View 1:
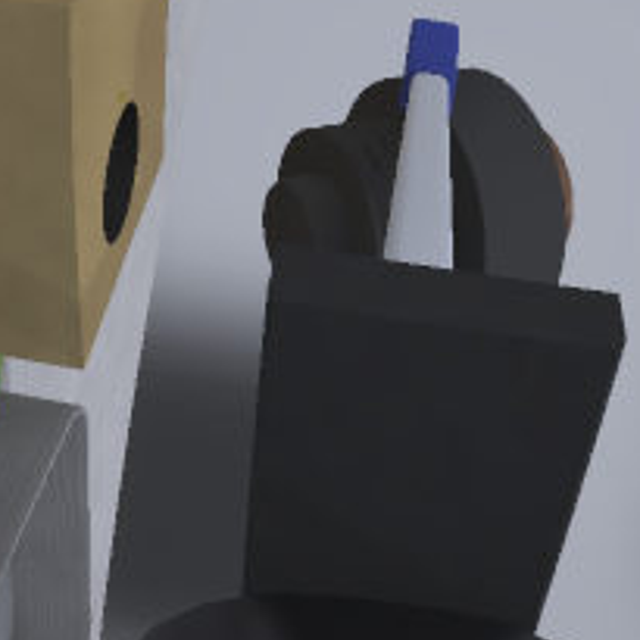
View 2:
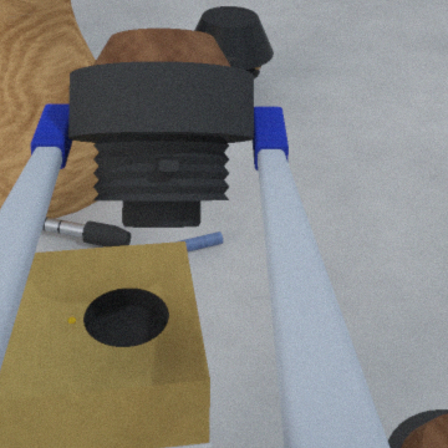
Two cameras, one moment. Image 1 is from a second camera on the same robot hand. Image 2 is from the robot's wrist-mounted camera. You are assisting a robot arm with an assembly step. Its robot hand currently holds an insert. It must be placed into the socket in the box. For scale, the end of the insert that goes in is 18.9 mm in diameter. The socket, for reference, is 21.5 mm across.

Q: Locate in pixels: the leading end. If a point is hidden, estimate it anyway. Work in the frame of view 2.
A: [161, 226]

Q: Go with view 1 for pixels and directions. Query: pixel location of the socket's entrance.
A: [121, 172]

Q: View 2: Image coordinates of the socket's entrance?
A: [126, 316]

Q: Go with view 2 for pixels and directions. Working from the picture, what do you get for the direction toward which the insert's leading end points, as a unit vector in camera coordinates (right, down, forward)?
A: [0.00, 1.00, -0.09]

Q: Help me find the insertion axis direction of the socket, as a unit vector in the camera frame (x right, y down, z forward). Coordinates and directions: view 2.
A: [-0.01, 0.87, 0.49]

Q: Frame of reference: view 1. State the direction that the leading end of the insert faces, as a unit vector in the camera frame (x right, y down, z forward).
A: [-0.81, 0.16, -0.56]

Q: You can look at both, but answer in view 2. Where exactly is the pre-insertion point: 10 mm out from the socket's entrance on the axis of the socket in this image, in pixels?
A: [124, 285]

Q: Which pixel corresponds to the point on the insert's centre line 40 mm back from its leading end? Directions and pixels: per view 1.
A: [499, 196]

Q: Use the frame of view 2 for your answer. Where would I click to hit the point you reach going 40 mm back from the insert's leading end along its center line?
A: [162, 62]

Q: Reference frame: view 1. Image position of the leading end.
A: [288, 240]

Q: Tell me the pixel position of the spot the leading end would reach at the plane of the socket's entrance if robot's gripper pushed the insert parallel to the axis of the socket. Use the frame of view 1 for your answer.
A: [125, 214]

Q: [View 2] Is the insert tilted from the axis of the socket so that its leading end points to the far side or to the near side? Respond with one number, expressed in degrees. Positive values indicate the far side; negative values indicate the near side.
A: -34.6

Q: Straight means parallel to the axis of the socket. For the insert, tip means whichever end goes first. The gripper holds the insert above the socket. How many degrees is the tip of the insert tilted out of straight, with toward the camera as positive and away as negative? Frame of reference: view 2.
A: +34.6°

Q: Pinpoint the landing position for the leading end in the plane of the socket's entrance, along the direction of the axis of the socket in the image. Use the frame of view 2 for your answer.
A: [163, 307]

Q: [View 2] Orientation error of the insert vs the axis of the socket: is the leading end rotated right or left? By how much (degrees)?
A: left, 2.4°

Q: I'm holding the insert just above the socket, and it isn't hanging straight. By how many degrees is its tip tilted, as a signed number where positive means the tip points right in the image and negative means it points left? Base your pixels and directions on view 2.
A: -2.4°

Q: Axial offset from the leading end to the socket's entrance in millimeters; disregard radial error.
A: 26 mm

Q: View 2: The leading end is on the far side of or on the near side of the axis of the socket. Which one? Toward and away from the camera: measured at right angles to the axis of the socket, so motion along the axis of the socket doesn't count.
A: far side

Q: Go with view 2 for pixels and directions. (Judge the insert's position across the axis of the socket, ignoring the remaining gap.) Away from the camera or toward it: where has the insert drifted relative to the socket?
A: Away from it

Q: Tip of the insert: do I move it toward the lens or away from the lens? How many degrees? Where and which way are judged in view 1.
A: Away from the lens, 30.2°

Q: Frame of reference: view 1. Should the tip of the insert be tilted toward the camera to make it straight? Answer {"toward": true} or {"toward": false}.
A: {"toward": false}

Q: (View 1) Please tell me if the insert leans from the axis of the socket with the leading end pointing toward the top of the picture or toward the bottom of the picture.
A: down
